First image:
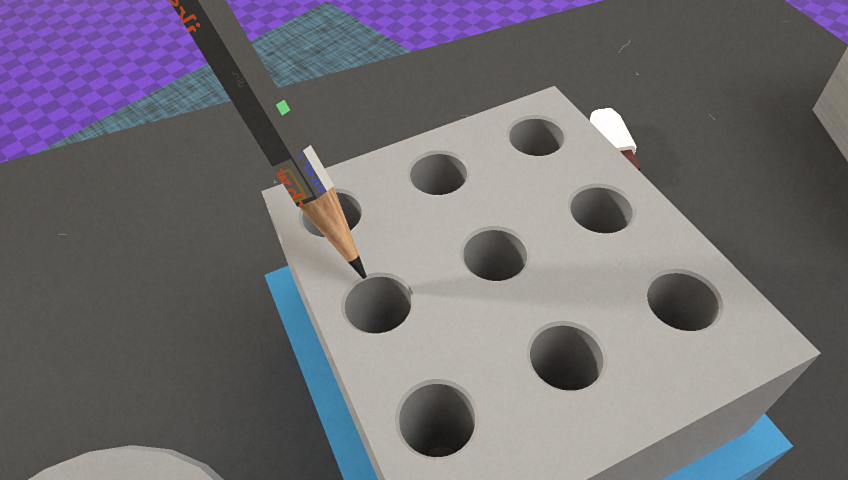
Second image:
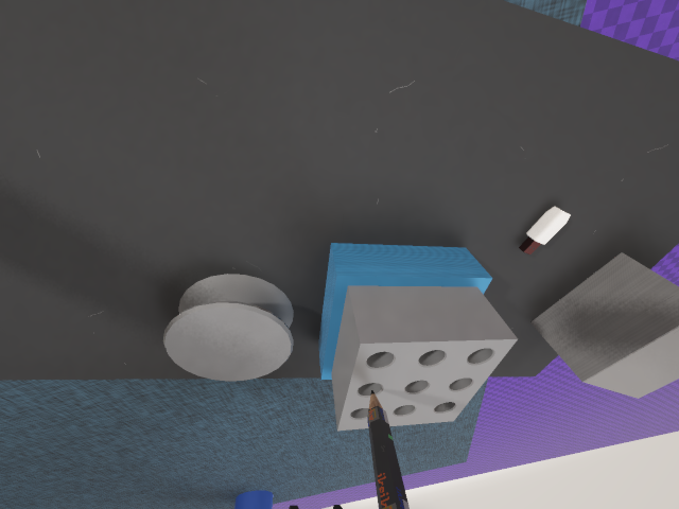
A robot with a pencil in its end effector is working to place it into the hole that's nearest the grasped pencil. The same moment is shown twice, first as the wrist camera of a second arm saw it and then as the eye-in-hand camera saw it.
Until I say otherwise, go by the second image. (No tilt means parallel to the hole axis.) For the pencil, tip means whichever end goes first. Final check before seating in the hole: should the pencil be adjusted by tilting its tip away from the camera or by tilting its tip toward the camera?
It should be adjusted by tilting its tip 34° toward the camera.
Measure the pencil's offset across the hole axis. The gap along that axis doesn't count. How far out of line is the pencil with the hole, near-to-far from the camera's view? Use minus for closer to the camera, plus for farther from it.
-5.5 mm
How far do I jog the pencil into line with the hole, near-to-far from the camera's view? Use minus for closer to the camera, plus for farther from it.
+5.5 mm
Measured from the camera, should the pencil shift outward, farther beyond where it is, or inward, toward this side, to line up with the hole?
Outward
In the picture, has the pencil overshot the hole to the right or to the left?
It has overshot to the right.
